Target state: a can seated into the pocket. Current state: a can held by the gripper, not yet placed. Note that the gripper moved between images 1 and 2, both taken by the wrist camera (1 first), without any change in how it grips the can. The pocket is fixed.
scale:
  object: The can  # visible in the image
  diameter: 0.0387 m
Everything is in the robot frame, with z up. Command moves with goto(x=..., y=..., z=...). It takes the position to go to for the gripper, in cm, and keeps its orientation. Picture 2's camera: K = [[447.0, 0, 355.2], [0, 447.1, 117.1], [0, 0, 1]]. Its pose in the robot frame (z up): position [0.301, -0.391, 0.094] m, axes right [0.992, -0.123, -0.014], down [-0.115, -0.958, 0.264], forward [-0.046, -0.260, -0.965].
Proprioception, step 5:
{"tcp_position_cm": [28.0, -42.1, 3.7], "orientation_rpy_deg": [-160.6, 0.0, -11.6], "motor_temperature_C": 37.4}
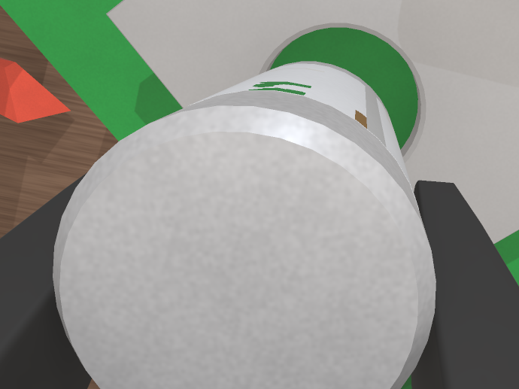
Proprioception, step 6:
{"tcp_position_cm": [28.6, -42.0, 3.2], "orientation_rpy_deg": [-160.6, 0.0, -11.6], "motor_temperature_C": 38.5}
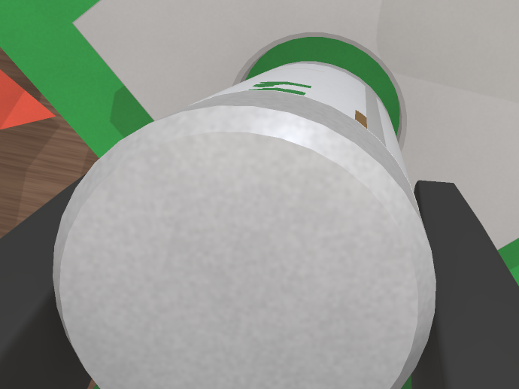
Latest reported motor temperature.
38.5 C
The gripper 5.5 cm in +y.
goto(x=28.6, y=-36.5, z=3.2)
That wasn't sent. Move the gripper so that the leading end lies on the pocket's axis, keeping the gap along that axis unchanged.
goto(x=28.6, y=-41.9, z=3.2)
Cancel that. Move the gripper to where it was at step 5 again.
goto(x=28.0, y=-42.1, z=3.7)
